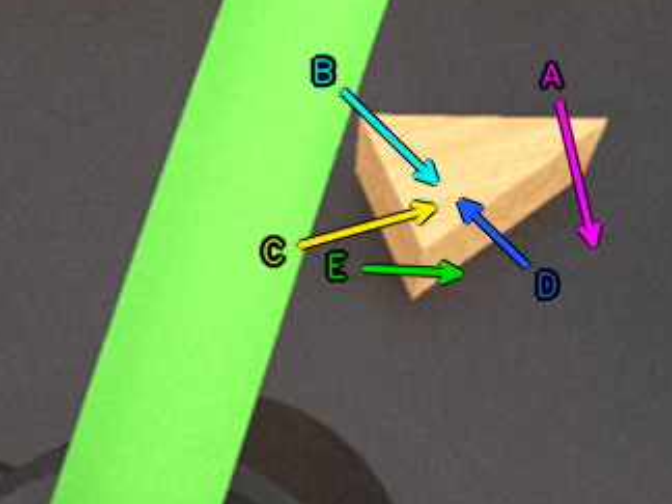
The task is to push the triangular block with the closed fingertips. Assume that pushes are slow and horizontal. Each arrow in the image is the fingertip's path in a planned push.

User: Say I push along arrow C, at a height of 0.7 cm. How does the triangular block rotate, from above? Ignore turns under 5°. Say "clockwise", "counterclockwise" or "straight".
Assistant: straight
